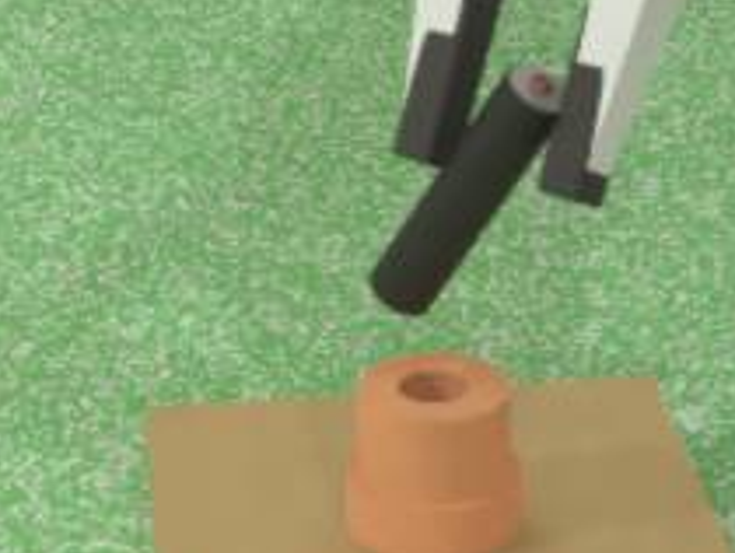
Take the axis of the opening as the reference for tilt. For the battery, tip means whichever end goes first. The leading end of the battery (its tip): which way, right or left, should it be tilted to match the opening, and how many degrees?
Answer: Right, 27°
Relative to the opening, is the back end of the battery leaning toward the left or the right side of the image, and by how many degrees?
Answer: Toward the right side, 27 degrees
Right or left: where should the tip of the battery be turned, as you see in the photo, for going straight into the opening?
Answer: right
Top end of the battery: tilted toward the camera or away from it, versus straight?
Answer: Toward
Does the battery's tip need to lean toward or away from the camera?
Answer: It needs to lean toward the camera.
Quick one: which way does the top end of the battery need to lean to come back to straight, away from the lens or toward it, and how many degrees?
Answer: Away from the lens, 18°
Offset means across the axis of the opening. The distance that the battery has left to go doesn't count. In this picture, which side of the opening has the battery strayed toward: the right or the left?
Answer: It has strayed toward the left.
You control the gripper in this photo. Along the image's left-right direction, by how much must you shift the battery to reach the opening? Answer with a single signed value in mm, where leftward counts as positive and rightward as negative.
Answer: -5.1 mm
